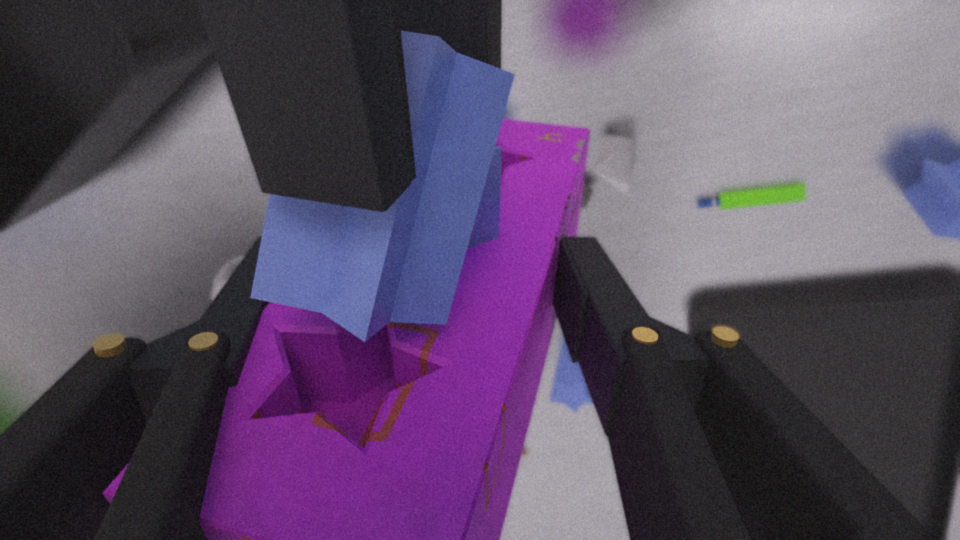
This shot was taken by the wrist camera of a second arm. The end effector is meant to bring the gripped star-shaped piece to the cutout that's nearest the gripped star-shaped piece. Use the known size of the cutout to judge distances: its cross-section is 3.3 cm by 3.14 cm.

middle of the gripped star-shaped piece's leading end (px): (351, 300)
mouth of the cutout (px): (344, 365)
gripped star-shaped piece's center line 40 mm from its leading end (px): (405, 64)
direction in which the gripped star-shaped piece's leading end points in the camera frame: [-0.27, 0.94, 0.22]
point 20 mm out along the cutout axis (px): (325, 277)
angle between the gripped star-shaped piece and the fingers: 28°
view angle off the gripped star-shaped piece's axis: 71°
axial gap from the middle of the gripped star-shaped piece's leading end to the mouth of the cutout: 10.5 mm
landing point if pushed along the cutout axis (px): (358, 344)
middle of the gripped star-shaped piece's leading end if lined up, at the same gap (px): (335, 321)
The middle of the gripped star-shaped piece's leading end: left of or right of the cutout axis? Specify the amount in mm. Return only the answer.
right, 3.2 mm
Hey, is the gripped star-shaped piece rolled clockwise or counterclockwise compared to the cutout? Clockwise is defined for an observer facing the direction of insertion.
clockwise
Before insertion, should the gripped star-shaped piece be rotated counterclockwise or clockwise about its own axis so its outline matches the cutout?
counterclockwise
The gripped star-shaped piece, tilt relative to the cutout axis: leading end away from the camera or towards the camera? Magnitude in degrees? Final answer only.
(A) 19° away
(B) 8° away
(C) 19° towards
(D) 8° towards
C
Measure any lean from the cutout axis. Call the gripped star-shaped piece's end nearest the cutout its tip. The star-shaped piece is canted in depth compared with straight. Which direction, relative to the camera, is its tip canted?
Toward the camera
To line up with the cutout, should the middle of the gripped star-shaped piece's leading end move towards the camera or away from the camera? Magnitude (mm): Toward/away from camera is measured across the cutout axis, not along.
towards, 4.6 mm
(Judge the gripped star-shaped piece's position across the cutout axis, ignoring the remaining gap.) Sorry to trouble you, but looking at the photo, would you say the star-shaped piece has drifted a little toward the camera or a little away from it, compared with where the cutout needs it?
away
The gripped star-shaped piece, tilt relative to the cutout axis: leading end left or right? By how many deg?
left, 22°
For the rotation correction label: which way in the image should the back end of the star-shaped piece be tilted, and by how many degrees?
Left, 22°
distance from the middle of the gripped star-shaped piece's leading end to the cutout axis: 5.6 mm
